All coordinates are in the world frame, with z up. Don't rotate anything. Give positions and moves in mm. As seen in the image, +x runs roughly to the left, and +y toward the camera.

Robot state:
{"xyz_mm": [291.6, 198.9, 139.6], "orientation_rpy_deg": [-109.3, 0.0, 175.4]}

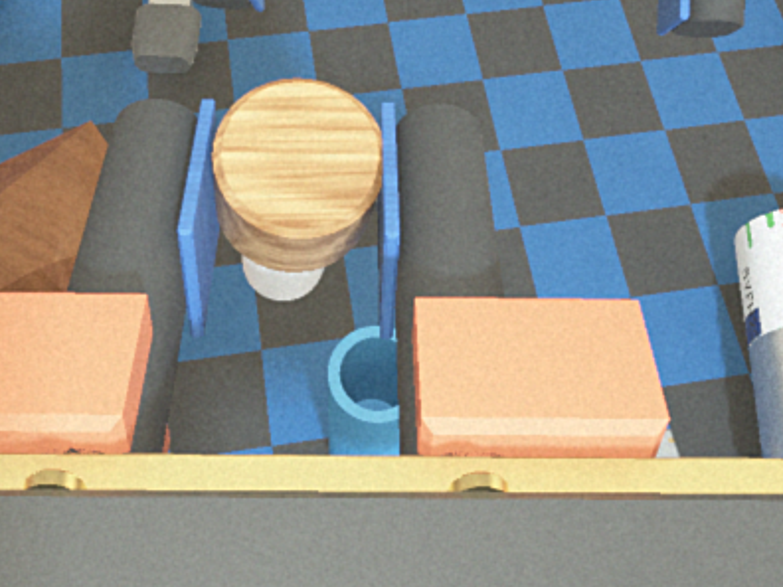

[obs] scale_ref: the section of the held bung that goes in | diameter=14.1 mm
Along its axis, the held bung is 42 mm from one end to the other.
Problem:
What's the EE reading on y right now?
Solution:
198.9

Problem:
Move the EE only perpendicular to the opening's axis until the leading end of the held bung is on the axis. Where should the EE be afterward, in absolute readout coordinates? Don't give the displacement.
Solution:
[275.8, 200.3, 139.6]
